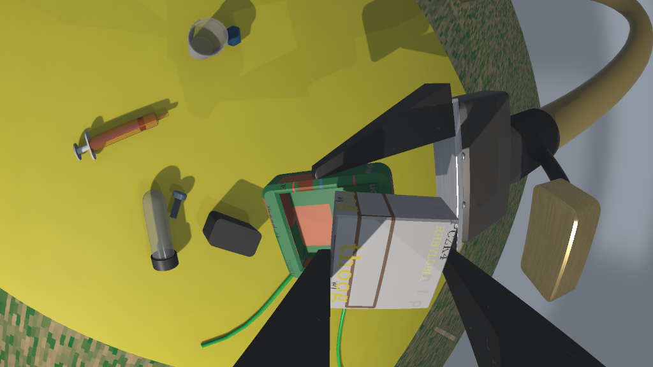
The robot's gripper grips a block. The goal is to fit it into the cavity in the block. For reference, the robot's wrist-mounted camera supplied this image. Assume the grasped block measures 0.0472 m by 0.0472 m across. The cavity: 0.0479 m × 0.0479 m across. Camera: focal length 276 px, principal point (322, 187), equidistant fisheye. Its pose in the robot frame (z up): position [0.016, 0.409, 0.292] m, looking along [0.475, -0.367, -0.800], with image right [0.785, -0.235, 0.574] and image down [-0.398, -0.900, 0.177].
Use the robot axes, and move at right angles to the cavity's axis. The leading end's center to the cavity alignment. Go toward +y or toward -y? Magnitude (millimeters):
1.3 mm +y
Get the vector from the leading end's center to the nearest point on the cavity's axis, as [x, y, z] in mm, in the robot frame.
[-15.6, 1.3, -19.0]
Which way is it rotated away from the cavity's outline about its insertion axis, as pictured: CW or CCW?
CW
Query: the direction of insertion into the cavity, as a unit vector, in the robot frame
[0.77, 0.00, -0.63]
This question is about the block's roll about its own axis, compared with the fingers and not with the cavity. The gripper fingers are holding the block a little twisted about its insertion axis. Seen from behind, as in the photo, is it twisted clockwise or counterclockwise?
Clockwise
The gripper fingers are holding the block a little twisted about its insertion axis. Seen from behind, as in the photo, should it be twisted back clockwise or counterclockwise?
Counterclockwise
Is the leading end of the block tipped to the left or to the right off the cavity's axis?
Left
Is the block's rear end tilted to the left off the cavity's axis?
No
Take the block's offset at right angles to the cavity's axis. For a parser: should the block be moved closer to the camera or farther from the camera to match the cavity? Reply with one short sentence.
It should be moved farther from the camera.
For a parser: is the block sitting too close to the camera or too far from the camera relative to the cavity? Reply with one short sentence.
It is too close to the camera.
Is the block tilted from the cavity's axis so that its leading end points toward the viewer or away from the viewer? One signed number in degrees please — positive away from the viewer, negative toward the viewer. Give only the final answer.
5
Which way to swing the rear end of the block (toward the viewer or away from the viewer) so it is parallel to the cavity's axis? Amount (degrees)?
5° away
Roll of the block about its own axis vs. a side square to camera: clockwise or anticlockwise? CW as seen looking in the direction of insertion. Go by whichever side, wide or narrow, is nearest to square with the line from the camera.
Clockwise
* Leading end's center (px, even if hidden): (381, 239)
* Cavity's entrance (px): (333, 233)
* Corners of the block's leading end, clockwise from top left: (336, 191), (438, 197), (416, 277), (329, 275)
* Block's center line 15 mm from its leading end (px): (387, 259)
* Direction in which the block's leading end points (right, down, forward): [0.03, -0.38, 0.92]
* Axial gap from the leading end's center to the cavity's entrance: 6.5 mm
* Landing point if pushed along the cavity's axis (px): (382, 231)
